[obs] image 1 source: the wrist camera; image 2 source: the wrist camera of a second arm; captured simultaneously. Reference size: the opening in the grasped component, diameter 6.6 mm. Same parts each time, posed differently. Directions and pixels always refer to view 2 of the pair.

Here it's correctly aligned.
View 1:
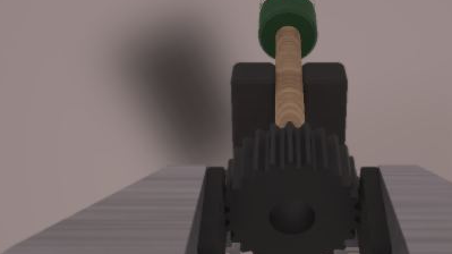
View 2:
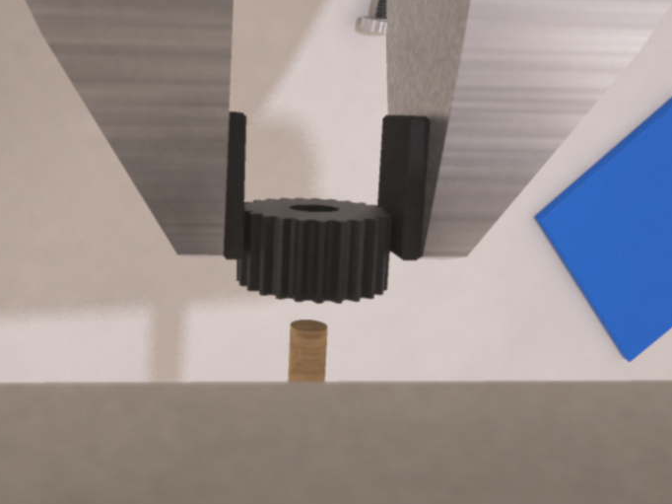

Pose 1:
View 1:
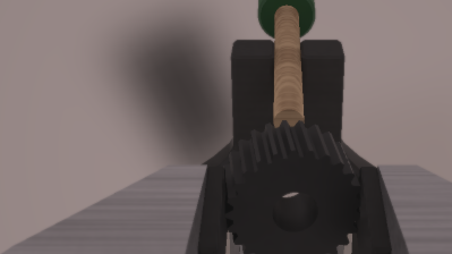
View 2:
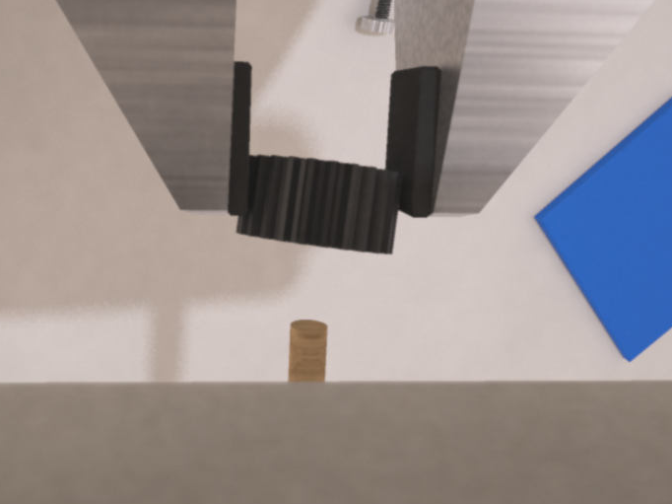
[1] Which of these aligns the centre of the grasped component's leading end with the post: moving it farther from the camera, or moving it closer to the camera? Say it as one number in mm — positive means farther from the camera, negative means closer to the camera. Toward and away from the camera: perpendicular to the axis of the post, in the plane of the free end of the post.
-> 2.6

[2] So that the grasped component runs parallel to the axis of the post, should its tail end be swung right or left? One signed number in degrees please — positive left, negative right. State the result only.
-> 5

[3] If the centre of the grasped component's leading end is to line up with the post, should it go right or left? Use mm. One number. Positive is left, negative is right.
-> 0.0

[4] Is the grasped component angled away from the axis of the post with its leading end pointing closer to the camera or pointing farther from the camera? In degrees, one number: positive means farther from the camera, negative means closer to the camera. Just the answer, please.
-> -10

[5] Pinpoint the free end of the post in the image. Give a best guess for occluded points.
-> (308, 325)

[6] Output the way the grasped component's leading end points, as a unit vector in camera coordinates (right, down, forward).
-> [-0.13, 0.99, 0.01]

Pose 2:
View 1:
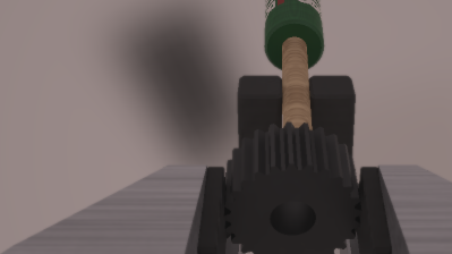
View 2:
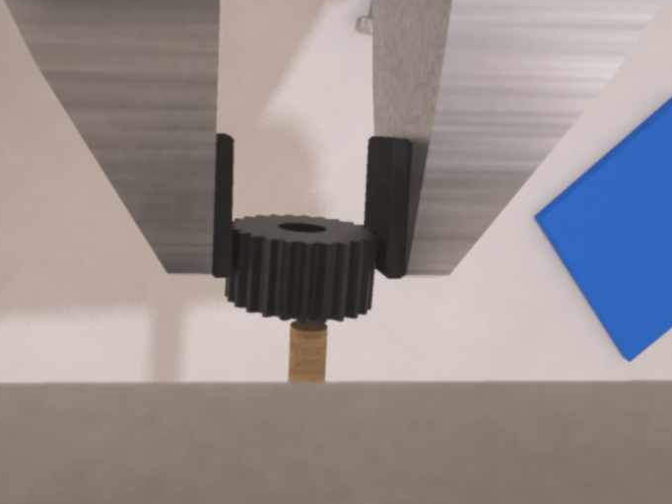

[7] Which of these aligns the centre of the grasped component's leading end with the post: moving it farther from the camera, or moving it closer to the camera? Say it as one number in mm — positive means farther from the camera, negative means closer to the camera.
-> -1.5

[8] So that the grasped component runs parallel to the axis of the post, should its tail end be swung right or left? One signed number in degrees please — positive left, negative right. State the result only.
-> 1

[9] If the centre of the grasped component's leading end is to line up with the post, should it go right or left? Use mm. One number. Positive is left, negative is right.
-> -1.7

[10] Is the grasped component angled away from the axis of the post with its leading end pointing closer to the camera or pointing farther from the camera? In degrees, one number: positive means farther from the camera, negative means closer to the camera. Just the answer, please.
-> 0

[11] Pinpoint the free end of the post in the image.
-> (308, 325)

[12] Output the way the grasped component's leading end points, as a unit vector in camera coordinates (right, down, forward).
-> [-0.04, 0.98, 0.17]

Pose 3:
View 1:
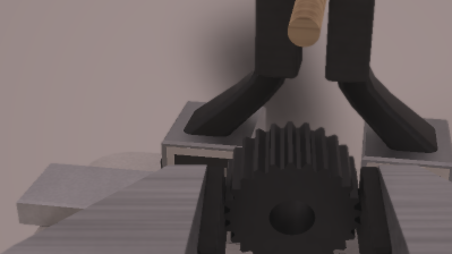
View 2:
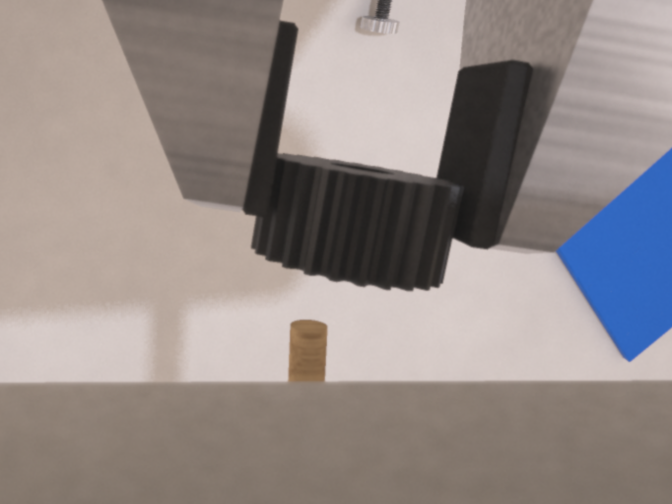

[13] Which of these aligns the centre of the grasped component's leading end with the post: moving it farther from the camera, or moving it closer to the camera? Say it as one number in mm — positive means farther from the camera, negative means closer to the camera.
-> 17.2

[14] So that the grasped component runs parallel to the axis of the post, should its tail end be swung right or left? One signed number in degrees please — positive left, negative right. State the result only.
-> 7

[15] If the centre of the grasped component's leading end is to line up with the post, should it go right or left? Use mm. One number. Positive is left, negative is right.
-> 3.8

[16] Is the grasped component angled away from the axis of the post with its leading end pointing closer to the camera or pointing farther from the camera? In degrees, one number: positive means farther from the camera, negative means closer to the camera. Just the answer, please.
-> -1

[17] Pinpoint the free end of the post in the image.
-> (308, 325)

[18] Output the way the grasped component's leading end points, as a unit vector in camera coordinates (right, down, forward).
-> [-0.15, 0.98, 0.16]

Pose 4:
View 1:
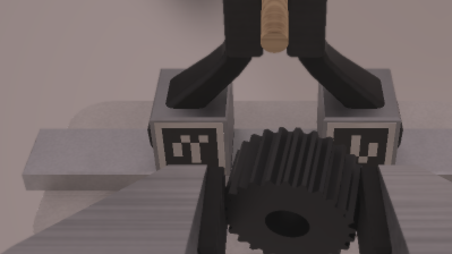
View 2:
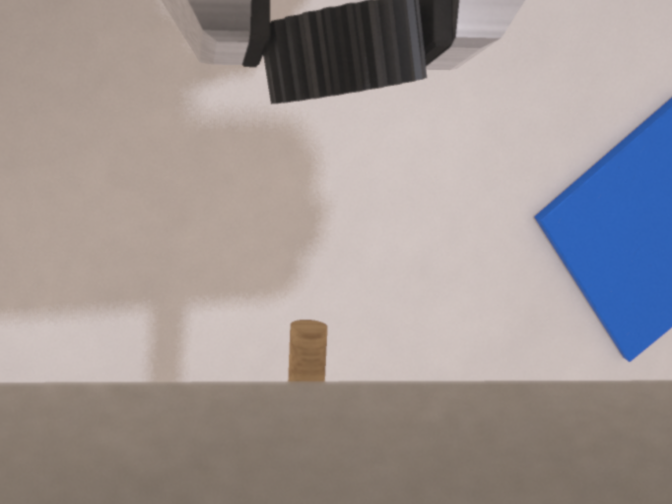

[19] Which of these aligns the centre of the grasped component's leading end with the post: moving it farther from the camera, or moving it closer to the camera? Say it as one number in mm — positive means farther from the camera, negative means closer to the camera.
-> -2.0

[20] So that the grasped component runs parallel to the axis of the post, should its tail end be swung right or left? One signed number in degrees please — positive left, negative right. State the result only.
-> -10

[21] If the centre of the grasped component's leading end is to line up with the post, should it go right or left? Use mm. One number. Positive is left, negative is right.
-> 3.5

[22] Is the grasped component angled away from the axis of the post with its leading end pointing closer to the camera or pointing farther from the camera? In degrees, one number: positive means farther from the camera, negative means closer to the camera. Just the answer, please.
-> 3

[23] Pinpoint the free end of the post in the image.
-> (308, 325)

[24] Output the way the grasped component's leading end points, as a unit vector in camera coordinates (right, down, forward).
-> [0.17, 0.97, 0.19]
